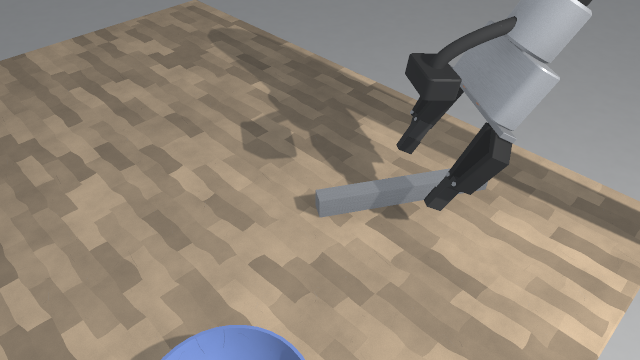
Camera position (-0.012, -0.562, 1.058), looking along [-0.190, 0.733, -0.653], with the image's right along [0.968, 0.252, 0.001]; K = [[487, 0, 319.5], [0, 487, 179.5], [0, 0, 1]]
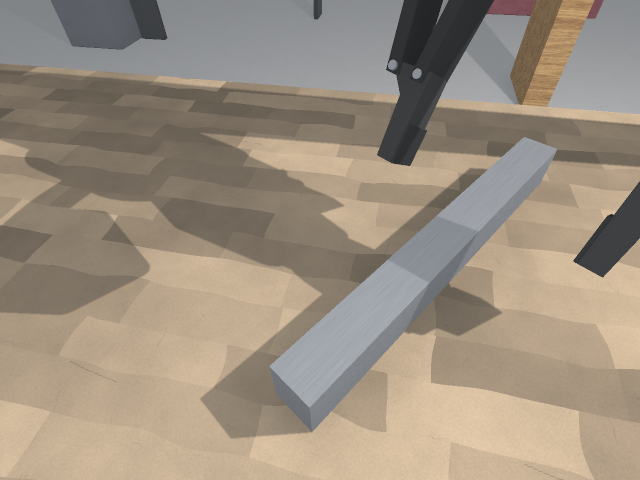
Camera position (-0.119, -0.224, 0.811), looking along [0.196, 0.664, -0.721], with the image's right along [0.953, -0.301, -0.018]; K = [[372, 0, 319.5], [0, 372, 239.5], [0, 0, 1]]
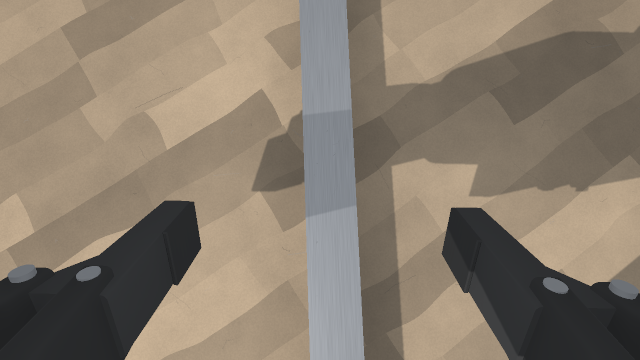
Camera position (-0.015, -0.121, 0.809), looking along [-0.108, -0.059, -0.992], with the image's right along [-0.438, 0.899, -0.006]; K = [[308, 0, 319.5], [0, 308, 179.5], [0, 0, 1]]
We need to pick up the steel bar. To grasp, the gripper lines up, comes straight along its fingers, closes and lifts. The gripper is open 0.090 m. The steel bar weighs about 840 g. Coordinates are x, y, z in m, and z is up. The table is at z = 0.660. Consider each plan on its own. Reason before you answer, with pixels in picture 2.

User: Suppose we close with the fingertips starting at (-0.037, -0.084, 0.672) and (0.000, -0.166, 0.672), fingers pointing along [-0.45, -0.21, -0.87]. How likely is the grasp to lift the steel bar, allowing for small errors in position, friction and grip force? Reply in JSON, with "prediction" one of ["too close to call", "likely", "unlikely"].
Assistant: Open fingertips: (389, 207) and (547, 306)
Their height above the table: 0.012 m
Way in: clear.
The fingers overlap it by 0.021 m from their tips.
Width at the pads: 0.020 m
Once gripped, the pads press on it head-on.
Weight: about 840 g
Center of mass: (444, 247)
The pads can hold that.
Answer: {"prediction": "likely"}

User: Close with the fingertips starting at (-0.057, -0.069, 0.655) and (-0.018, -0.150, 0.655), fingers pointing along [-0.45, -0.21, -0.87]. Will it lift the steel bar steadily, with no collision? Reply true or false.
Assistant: Open fingertips: (345, 220) and (477, 311)
Their height above the table: -0.005 m
Way in: a finger hits the table at (499, 292).
Answer: false

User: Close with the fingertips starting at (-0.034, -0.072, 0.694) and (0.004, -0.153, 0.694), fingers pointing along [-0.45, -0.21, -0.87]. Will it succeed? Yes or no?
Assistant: Open fingertips: (388, 161) and (555, 249)
Their height above the table: 0.034 m
Way in: clear.
Between the pads: nothing. They close 0.005 m short of it.
Answer: No
